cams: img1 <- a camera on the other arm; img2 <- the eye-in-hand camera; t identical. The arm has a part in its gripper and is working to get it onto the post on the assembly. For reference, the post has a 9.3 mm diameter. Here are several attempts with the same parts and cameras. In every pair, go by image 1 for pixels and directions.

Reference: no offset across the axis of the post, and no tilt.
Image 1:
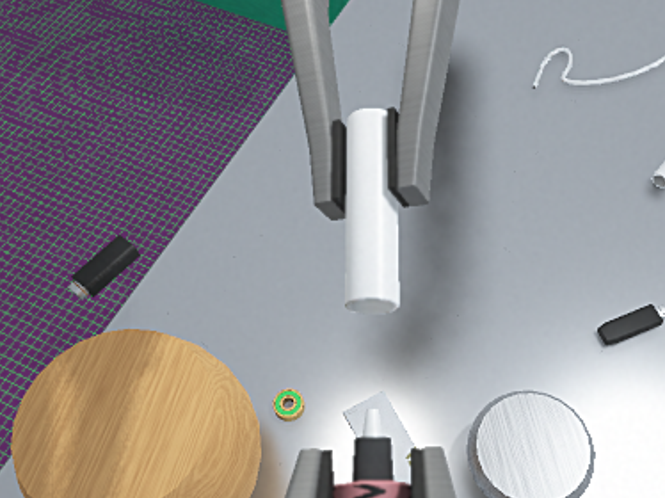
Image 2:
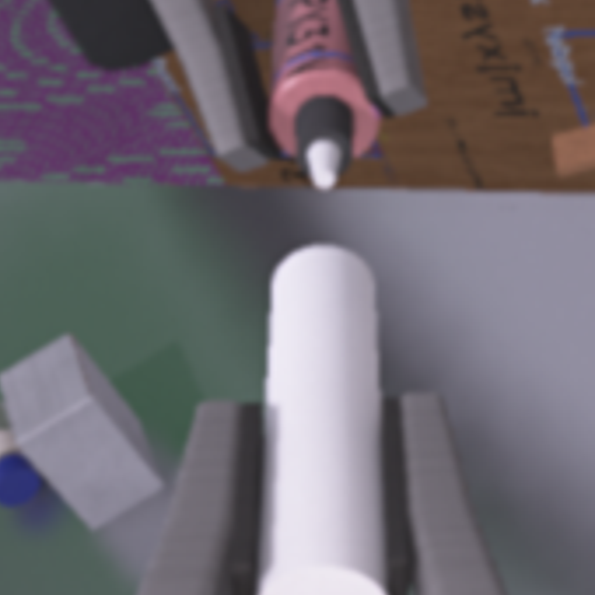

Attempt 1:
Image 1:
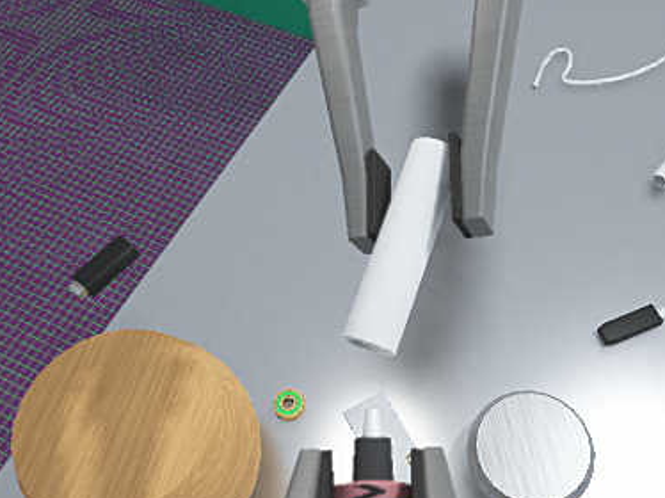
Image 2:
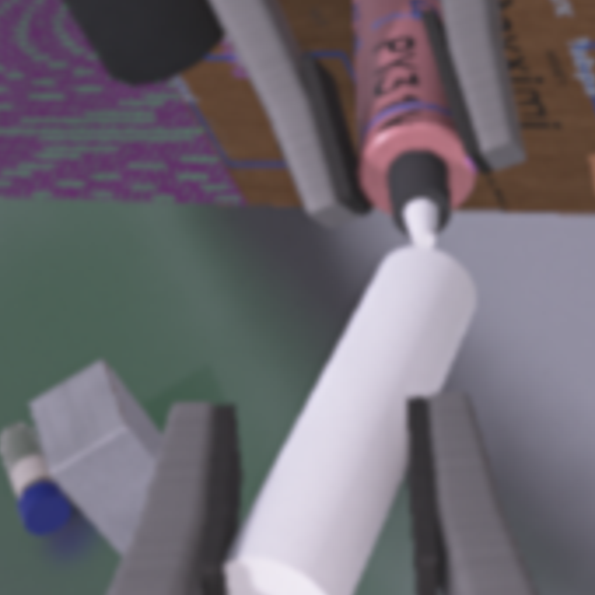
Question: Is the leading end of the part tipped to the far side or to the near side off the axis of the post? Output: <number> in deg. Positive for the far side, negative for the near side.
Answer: 7
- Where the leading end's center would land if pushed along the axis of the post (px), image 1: [368, 407]

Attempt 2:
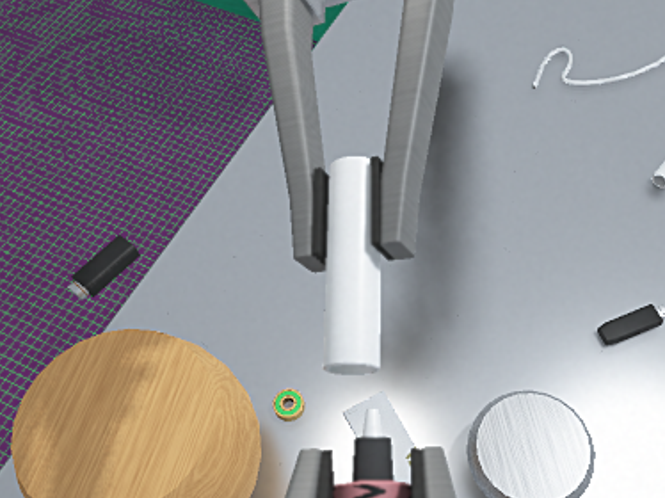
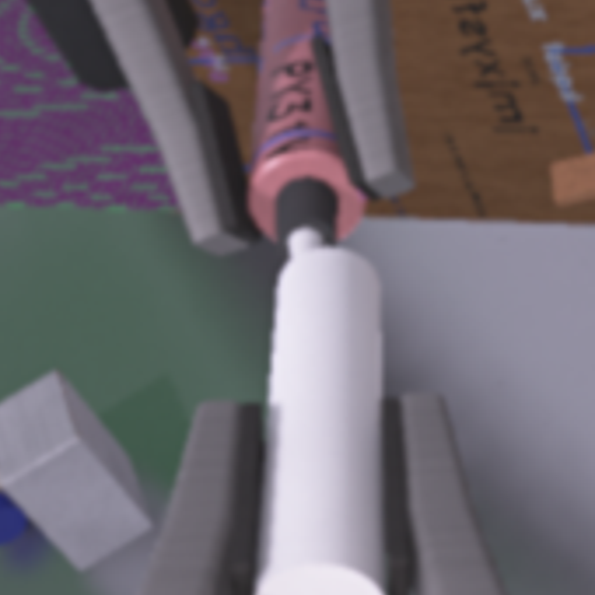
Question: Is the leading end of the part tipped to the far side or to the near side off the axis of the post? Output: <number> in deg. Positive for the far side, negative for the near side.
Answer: 1
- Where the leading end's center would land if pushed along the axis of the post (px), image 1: [351, 408]
